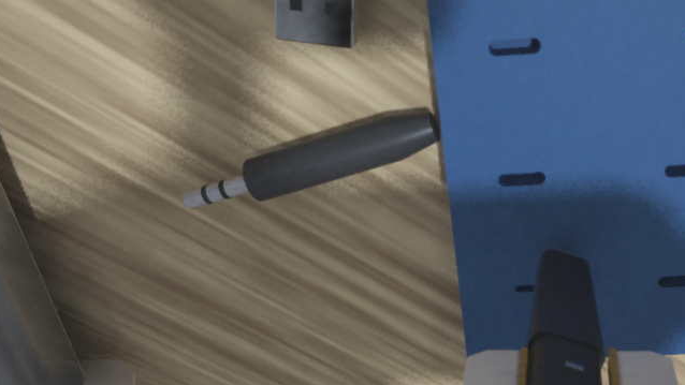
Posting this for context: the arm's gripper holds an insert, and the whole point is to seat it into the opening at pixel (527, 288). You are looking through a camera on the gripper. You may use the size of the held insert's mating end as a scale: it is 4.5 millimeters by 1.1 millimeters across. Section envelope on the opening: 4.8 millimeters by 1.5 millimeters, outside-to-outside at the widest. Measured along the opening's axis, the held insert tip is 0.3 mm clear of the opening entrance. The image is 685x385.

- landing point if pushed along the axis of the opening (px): (563, 251)
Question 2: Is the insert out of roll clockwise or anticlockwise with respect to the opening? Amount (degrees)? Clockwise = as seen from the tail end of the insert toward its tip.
clockwise, 21.0°
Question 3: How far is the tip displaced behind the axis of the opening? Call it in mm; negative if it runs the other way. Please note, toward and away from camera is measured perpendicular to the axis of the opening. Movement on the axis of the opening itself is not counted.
-7.3
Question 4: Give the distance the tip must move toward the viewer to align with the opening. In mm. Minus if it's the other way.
-7.3
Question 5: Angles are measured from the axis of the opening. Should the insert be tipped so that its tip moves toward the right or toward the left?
Its tip should move toward the left.
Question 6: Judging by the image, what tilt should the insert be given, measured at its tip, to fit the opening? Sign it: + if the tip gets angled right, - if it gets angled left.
-4.4°
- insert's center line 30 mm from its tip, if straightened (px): (581, 365)
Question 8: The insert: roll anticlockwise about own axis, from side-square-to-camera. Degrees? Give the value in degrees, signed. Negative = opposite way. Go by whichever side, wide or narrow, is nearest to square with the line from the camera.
-20.6
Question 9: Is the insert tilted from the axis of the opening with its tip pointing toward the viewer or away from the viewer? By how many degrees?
away, 0.6°
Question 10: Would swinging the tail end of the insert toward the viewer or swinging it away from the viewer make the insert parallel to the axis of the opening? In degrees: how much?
away, 0.6°
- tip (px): (563, 252)
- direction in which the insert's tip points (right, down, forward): [0.09, -0.45, 0.89]
